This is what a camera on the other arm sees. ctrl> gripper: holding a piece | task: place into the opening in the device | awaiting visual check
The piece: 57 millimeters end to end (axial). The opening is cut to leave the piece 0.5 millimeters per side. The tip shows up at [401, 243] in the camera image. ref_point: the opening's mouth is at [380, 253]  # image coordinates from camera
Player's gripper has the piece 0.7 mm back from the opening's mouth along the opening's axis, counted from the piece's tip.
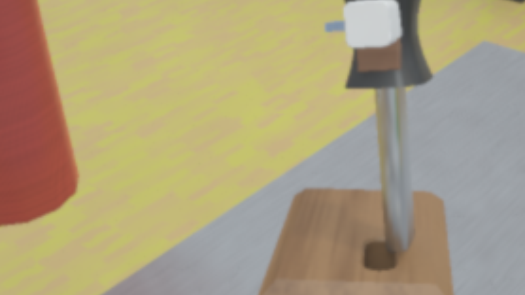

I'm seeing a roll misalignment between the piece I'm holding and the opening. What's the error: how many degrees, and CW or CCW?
9° CW

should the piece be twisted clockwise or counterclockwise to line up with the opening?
counterclockwise

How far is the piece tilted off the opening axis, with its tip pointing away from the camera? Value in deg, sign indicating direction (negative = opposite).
-7

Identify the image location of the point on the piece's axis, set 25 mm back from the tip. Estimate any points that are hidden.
[385, 13]

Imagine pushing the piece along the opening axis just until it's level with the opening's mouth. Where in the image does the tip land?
[400, 249]

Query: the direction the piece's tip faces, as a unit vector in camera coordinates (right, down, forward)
[0.07, 0.99, 0.16]

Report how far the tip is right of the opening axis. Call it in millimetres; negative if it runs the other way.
+2.2

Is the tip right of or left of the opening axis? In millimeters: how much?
Right, 2.2 mm

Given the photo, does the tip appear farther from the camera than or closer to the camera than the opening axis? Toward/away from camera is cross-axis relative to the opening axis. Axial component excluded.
Farther

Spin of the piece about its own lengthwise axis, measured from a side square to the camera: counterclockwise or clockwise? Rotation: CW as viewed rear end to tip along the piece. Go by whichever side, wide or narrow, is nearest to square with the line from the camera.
Clockwise

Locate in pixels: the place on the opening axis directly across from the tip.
[380, 246]

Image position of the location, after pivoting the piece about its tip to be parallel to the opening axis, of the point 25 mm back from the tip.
[407, 15]
